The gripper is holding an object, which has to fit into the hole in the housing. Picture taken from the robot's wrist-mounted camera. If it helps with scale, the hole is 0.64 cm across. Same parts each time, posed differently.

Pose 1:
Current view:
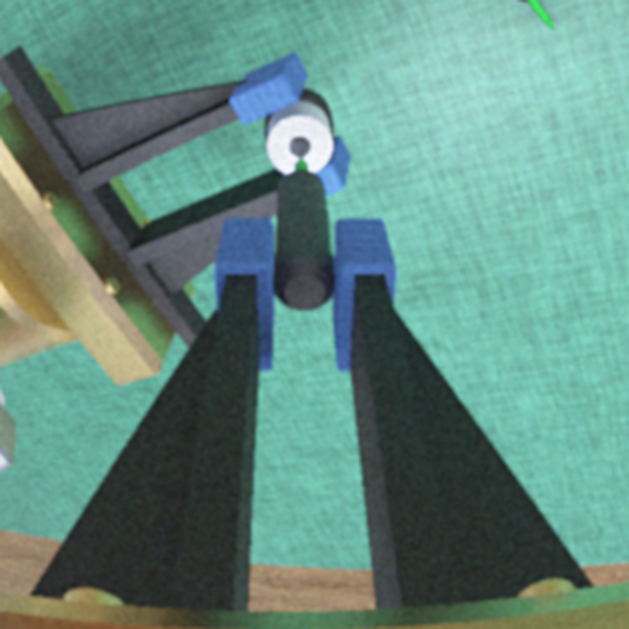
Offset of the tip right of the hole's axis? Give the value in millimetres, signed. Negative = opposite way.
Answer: 0.2
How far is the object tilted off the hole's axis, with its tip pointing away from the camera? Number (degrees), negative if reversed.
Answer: 0
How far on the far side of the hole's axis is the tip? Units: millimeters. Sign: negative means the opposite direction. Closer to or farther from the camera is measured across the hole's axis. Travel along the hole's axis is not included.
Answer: -1.2
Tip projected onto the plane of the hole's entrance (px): (300, 142)
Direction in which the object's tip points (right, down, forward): [-0.04, -0.49, 0.87]

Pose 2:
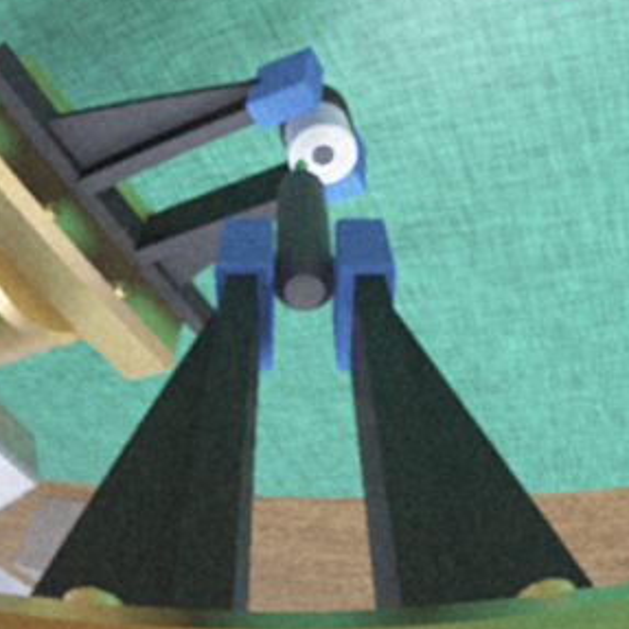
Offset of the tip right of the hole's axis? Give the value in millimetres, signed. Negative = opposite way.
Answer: -5.5
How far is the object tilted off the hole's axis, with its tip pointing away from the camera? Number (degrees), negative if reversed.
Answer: 9
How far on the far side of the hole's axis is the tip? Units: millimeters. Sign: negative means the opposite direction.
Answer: -1.7
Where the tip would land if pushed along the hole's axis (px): (300, 154)
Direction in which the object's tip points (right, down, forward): [-0.04, -0.49, 0.87]

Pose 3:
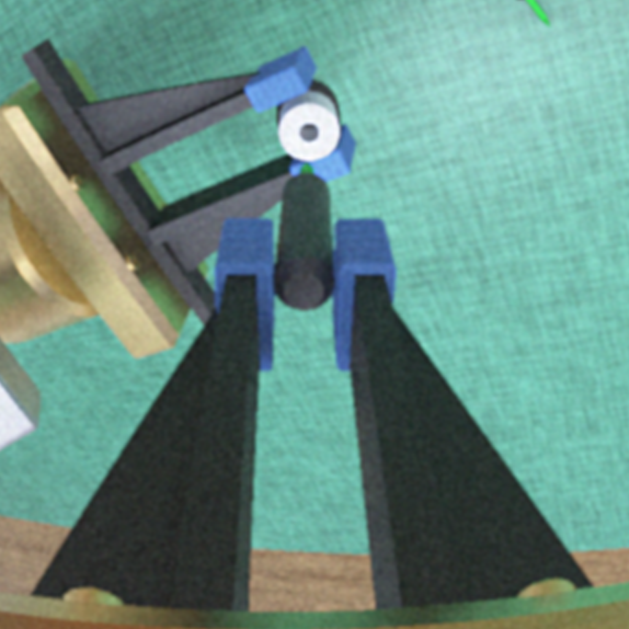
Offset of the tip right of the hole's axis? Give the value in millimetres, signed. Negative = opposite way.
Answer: -0.9
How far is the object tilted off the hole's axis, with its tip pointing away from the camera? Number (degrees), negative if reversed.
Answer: 2
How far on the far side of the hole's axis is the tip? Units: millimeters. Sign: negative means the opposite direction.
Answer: -1.9
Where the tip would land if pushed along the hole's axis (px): (305, 126)
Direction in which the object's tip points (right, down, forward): [-0.02, -0.47, 0.88]

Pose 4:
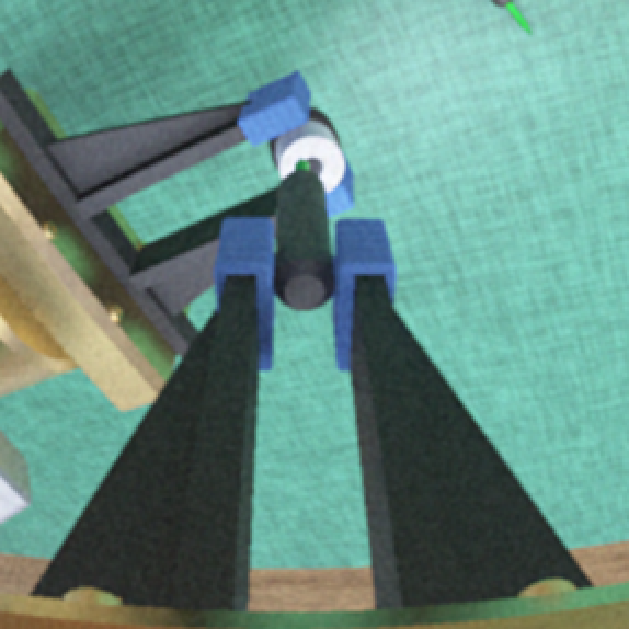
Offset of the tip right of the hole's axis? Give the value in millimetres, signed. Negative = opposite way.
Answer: -1.9
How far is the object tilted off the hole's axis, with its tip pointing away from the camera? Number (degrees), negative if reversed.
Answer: 2
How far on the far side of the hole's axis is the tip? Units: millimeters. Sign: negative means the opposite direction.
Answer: -7.0
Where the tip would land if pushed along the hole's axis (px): (297, 146)
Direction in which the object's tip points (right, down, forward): [-0.04, -0.49, 0.87]

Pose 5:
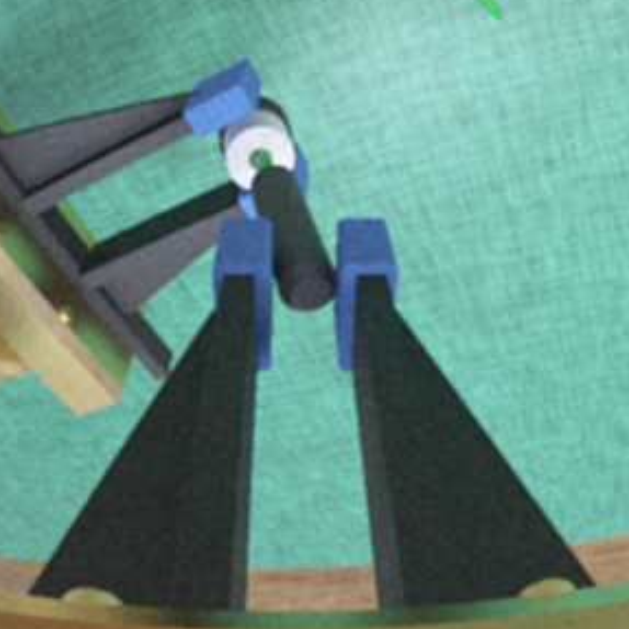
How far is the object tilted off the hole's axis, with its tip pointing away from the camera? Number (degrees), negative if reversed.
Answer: -3
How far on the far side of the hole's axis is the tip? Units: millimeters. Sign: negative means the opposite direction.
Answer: -3.4
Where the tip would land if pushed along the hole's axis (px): (260, 146)
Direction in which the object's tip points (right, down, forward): [-0.22, -0.53, 0.82]

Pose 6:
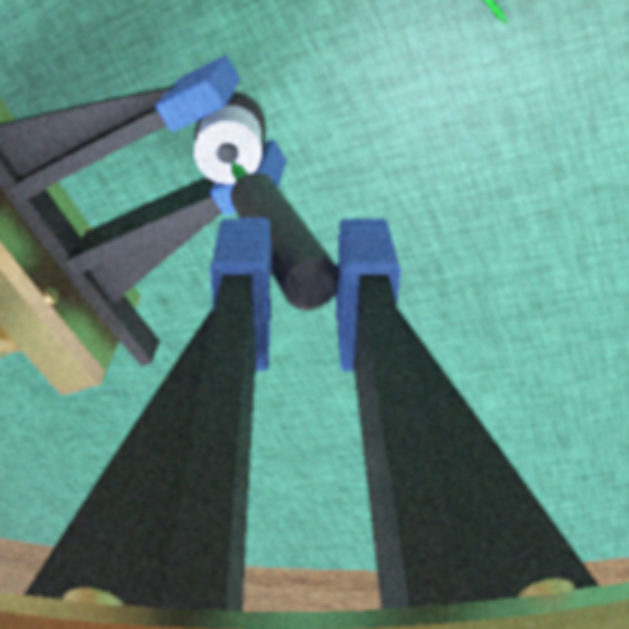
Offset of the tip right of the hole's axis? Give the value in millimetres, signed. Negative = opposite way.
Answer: 1.4
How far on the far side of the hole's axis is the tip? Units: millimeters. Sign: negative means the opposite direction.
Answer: -1.2
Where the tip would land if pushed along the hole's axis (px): (233, 149)
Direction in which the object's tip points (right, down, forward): [-0.35, -0.47, 0.81]

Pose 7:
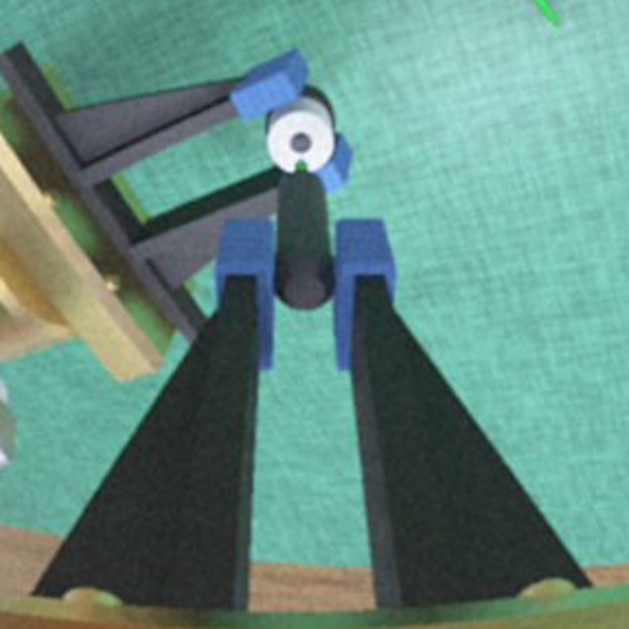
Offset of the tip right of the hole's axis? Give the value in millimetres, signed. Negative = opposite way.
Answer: 0.0
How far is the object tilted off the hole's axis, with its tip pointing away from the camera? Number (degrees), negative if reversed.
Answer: 0
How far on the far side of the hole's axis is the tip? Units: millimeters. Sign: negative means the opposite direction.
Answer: 0.0
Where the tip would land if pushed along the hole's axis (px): (300, 143)
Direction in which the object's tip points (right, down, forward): [-0.04, -0.49, 0.87]
